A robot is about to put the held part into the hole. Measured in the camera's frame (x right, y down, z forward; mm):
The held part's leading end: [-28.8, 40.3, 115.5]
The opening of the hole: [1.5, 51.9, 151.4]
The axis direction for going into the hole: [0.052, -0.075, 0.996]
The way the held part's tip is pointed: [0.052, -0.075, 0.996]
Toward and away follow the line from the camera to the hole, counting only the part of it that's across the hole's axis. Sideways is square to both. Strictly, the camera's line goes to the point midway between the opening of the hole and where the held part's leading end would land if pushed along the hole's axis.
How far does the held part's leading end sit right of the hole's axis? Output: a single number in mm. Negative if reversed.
-31.6
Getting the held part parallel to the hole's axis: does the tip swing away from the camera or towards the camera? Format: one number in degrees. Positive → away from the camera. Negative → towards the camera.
0
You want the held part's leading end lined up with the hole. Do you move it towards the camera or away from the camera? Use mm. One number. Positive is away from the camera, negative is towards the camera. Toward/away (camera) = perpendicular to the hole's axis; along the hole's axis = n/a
3.7
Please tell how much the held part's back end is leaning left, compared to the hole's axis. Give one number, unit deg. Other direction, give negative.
0
